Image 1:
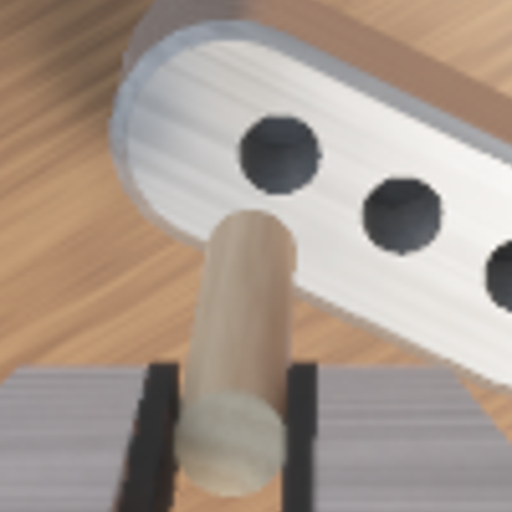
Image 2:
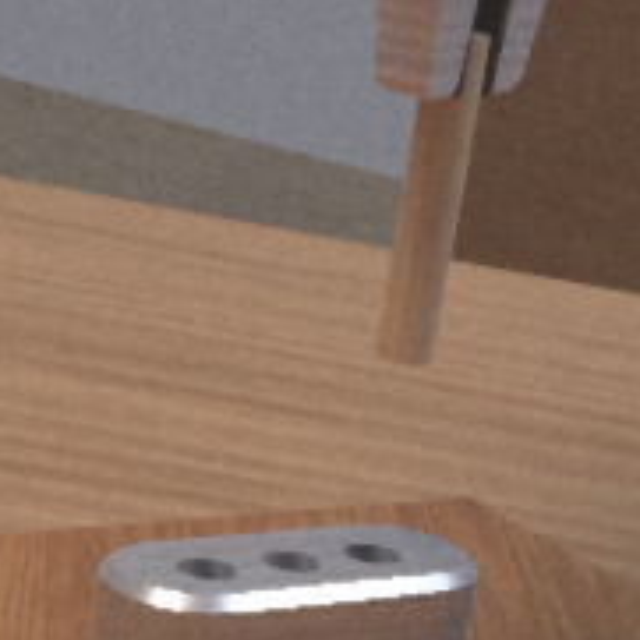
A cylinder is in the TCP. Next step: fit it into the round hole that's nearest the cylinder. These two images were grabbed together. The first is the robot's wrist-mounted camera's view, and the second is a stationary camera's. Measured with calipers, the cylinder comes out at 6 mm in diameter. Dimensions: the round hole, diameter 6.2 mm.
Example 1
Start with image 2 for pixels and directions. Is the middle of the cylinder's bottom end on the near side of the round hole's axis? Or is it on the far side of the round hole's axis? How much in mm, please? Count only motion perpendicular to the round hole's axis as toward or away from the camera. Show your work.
Image 2: tip at (403, 357), round hole at (372, 554)
Image 1: tip at (251, 252), round hole at (279, 154)
Let g be the gap along the axis, d the offset away from image 2's camera, and s the offset to the right in image 2
s ≈ -0.1 mm
In image 2 it looks 20.3 mm out along the axis: 0.95 g + 0.31 d = 20.3
In image 1 it looks -2.2 mm across the axis (right is positive): -0.93 d - 0.36 s = -2.2
Solving: g = 20.6 mm, d = 2.4 mm
Answer: 2.4 mm to the far side
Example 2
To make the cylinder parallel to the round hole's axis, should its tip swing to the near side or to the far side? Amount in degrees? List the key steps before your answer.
If it were straight, the cylinder would be seen about 76° from end-on
It's seen about 78° from end-on
Its tail end leans 78 - 76 = 2° to the far side, so its tip points to the near side
Answer: 2° to the far side
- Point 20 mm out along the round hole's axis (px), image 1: (283, 235)
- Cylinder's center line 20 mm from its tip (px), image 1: (239, 357)
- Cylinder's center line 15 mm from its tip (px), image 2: (428, 213)
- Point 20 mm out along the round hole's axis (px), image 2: (402, 369)
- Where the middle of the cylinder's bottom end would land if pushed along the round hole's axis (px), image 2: (373, 547)
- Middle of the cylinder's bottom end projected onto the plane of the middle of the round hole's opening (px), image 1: (250, 168)
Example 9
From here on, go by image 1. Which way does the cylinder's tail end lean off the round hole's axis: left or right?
Left
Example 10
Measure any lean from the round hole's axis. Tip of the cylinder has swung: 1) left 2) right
2
